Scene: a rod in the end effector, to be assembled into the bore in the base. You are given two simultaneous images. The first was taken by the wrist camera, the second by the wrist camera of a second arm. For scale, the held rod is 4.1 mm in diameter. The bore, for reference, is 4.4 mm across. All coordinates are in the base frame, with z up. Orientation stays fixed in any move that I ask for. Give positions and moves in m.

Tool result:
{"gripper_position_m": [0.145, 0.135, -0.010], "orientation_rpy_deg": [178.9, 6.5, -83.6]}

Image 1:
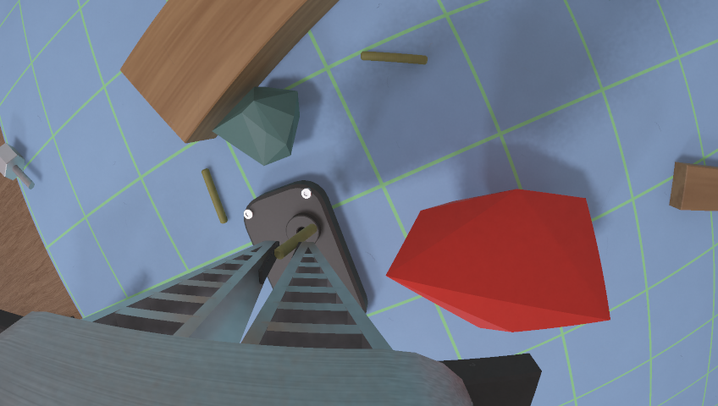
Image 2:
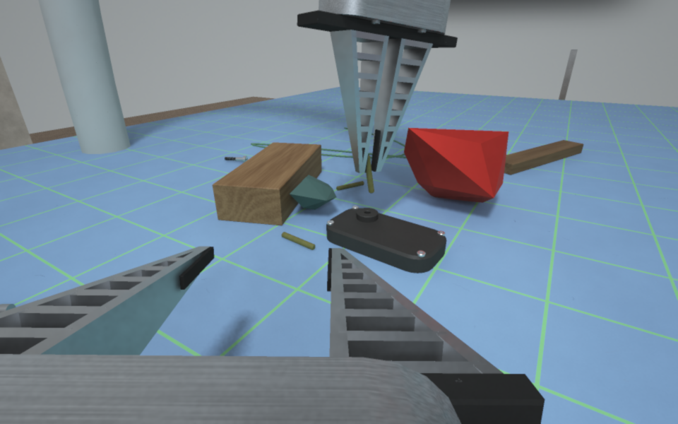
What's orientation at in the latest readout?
[178.9, 6.5, -83.6]

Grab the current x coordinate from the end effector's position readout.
0.145 m

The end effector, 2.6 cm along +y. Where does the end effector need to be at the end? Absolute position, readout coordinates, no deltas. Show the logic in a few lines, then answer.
Now at [0.145, 0.135, -0.010]
Move by [0.000, 0.026, 0.000]
x: 0.145 + 0.000 = 0.145
y: 0.135 + 0.026 = 0.161
z: -0.010 + 0.000 = -0.010
So: [0.145, 0.161, -0.010]
